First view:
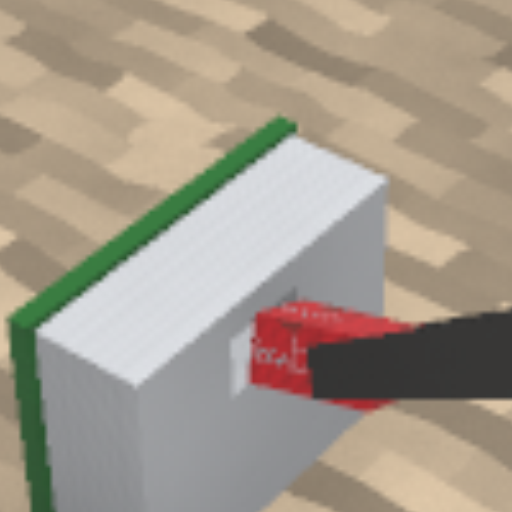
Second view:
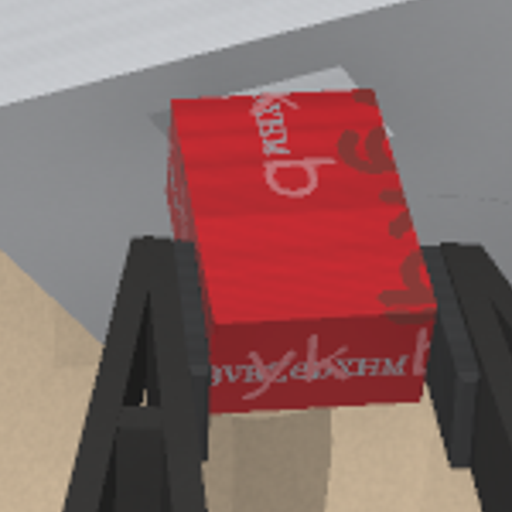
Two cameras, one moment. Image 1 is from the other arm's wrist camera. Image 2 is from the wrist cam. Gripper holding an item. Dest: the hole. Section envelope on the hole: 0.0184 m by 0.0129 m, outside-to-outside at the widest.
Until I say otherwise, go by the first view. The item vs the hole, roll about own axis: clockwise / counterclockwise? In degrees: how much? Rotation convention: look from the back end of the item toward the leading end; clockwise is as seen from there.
28 degrees clockwise
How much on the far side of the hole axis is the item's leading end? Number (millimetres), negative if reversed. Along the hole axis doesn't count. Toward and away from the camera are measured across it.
-1
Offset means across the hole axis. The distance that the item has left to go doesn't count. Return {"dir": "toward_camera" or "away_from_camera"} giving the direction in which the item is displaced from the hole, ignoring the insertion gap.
{"dir": "toward_camera"}
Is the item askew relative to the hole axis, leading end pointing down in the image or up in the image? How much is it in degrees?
12 degrees down
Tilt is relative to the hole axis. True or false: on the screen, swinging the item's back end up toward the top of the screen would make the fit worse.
True
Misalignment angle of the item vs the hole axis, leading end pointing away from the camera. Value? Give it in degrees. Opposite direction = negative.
-1
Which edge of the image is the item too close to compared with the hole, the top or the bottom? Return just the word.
top
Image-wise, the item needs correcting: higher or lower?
Lower
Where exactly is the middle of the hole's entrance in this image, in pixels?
(265, 340)
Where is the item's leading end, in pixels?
(275, 340)
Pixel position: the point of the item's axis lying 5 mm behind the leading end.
(301, 346)
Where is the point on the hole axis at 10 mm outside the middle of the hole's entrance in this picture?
(312, 364)
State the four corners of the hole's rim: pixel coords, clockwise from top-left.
(231, 341), (298, 284), (298, 340), (232, 397)
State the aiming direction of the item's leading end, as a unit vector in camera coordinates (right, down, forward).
[-0.90, -0.21, 0.37]
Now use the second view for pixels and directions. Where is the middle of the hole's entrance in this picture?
(270, 125)
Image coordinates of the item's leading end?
(267, 139)
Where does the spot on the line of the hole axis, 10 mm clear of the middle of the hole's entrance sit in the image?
(279, 228)
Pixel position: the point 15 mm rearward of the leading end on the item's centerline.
(300, 279)
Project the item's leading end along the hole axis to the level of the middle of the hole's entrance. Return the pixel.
(265, 118)
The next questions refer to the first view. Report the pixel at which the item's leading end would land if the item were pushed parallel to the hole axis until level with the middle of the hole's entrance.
(265, 335)
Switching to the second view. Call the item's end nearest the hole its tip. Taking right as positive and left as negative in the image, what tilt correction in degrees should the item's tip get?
7°
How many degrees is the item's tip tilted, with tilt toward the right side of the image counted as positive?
-7°
